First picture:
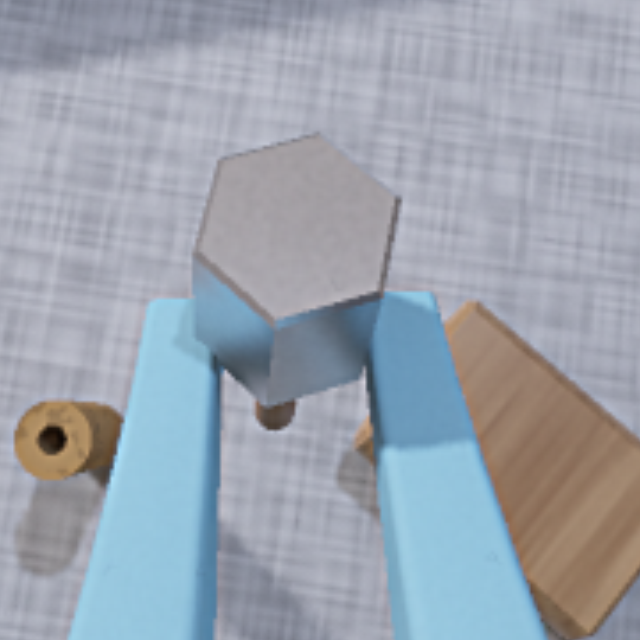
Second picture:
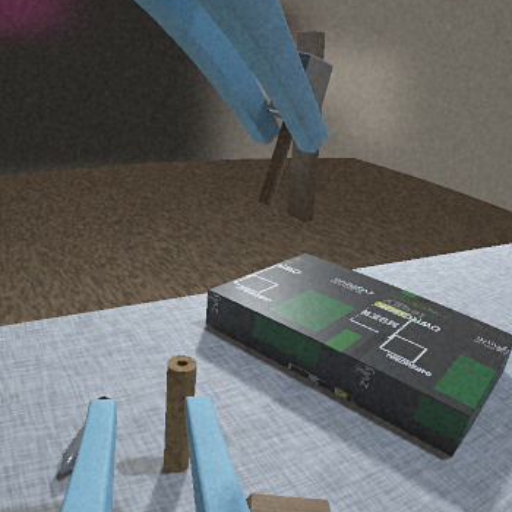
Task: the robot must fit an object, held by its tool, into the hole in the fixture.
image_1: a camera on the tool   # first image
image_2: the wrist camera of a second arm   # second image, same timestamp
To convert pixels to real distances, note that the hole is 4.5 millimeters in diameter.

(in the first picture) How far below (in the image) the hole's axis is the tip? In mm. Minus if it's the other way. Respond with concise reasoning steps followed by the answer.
Tip at (274, 410), hole at (52, 439)
Gap along the axis ≈ 71.3 mm
Pushed straight in, it lands at (271, 412)
Its miss has a component of 27.6 px toward the top of the picture
Scale that way ≈ 6.92 px/mm
Offset = 27.6 / 6.92 = 4.0 mm
So: -4.0
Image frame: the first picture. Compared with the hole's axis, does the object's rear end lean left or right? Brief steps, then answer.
Tip at (274, 410)
30 mm back along its center line: (289, 297)
If it were straight, that would be at (277, 409)
The difference has a component of 13.5 px right
At about 12.45 px/mm, that's 13.5 / 12.45 = 1.1 mm
Its rear end leans asin(1.1 / 30) = 2° that way, so its tip points left
So: right
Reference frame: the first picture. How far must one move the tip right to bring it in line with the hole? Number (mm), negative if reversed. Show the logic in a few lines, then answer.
Tip at (274, 410), hole at (52, 439)
Gap along the axis ≈ 71.3 mm
Pushed straight in, it lands at (271, 412)
Its miss has a component of 219.0 px right
Scale that way ≈ 6.64 px/mm
Offset = 219.0 / 6.64 = 33.0 mm
So: -33.0
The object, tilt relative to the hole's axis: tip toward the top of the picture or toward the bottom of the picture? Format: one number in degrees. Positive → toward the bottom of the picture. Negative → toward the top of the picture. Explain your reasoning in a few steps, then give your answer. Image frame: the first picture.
Tip at (274, 410)
30 mm back along its center line: (289, 297)
If it were straight, that would be at (277, 409)
The difference has a component of 112.6 px toward the top of the picture
At about 12.78 px/mm, that's 112.6 / 12.78 = 8.8 mm
Its rear end leans asin(8.8 / 30) = 17° that way, so its tip points toward the bottom of the picture
So: 17
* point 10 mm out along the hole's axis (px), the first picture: (41, 441)
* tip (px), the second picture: (264, 203)
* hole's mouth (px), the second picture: (182, 363)
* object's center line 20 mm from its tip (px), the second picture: (285, 137)
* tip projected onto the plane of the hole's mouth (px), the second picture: (242, 404)
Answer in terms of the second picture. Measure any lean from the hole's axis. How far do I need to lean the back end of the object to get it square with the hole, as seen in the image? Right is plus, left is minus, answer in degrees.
-15°
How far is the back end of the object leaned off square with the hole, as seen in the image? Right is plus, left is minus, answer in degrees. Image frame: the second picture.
15°
